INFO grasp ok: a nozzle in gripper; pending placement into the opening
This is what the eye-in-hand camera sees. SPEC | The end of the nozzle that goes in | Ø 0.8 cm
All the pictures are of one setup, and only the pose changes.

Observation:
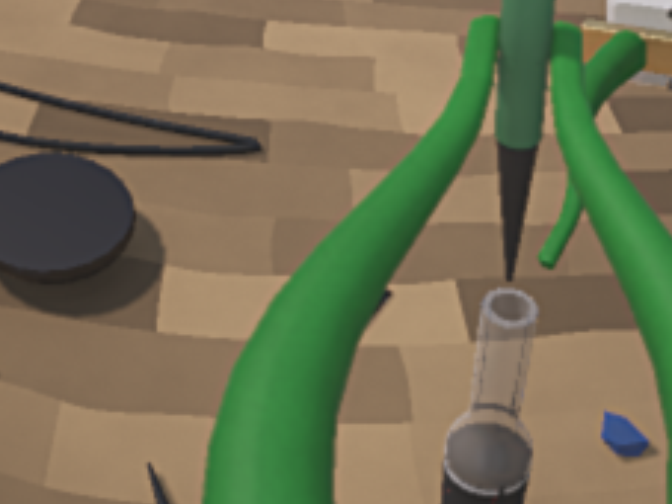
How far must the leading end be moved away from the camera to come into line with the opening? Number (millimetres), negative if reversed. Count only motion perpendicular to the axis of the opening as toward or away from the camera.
3.4
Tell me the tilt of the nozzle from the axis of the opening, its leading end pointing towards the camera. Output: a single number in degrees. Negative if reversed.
-6
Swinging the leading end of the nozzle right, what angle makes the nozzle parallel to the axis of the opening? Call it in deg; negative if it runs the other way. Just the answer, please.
-3
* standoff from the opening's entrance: 12.0 mm

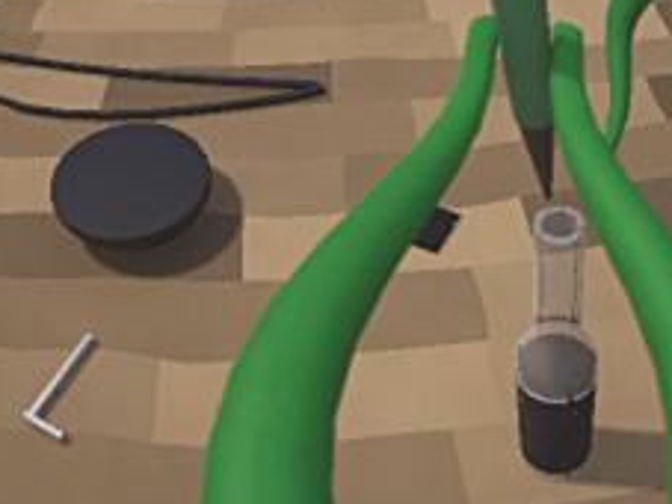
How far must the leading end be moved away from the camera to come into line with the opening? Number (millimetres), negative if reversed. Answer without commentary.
0.2
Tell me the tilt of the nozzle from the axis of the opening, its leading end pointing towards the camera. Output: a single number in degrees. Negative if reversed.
-21
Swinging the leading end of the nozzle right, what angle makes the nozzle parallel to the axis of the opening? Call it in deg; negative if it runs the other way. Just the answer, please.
-4
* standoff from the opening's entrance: 9.2 mm

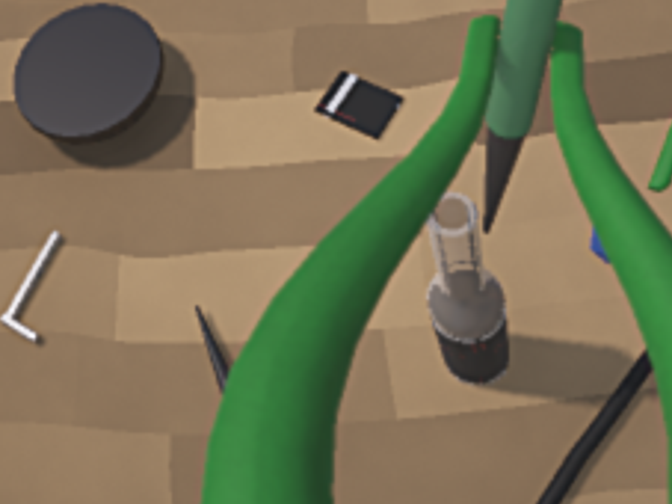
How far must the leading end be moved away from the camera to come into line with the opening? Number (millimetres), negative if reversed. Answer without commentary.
10.4
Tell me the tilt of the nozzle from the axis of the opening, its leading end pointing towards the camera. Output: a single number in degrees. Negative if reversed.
4
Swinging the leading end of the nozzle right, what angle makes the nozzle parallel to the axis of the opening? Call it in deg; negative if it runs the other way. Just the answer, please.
8
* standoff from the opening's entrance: 10.4 mm

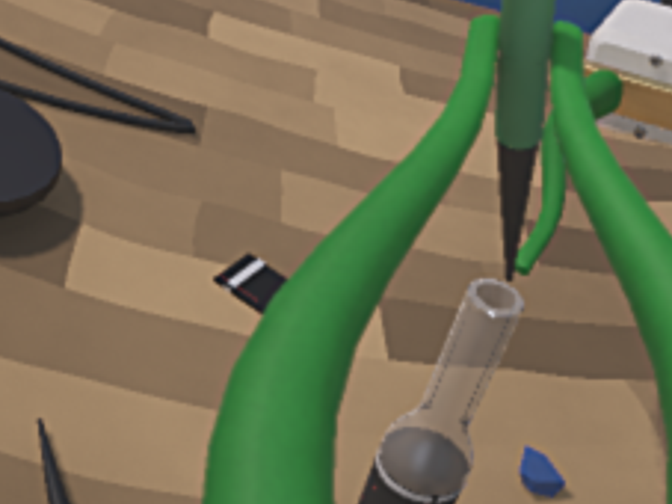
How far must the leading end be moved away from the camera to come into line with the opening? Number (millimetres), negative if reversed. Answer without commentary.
1.2
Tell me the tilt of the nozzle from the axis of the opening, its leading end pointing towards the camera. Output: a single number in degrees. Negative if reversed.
-16
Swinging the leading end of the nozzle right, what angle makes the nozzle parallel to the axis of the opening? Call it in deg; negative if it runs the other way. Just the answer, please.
-12
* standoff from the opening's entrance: 6.6 mm
